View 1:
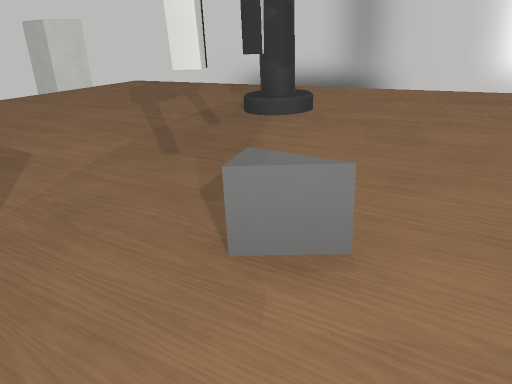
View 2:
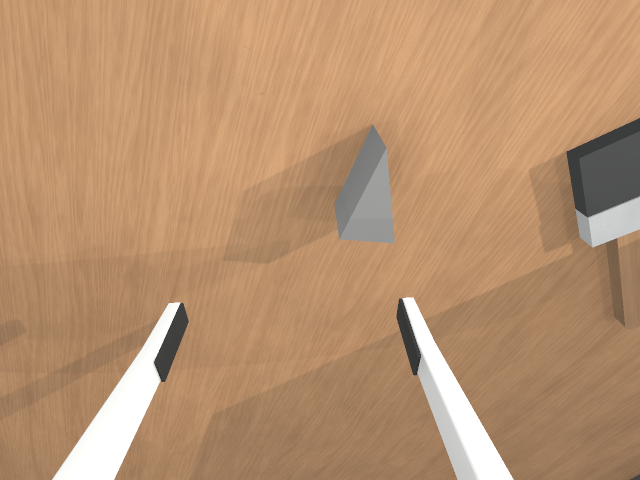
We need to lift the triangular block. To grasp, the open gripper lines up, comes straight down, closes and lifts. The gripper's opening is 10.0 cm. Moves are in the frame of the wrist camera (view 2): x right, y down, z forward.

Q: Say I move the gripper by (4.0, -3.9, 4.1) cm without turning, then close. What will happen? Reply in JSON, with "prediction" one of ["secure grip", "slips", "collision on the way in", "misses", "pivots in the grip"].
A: {"prediction": "secure grip"}

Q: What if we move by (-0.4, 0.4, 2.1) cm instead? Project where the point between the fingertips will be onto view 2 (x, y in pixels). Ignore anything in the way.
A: (288, 309)

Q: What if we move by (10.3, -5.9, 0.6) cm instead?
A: (502, 188)

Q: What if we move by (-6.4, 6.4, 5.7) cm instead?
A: (199, 391)
